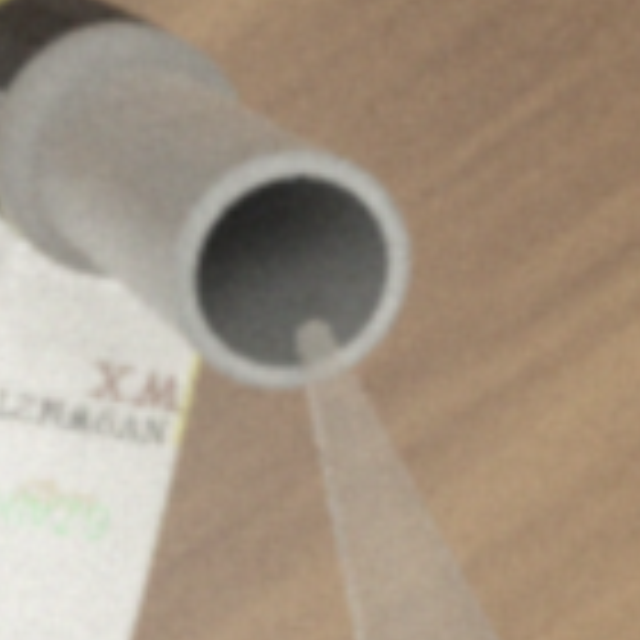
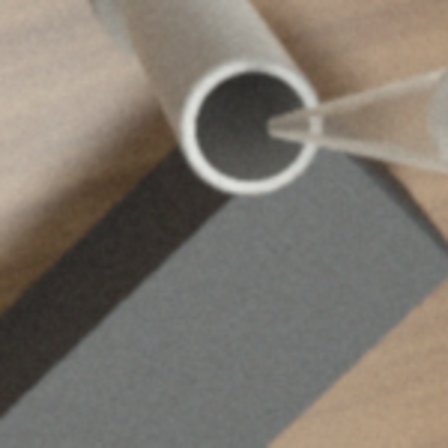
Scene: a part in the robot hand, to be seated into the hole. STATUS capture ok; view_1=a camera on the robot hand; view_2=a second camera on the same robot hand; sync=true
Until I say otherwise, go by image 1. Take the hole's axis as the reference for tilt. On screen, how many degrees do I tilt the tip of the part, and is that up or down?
21°, down

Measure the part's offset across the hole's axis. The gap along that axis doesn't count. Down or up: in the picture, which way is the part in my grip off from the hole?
down

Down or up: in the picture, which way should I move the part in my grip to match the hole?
up
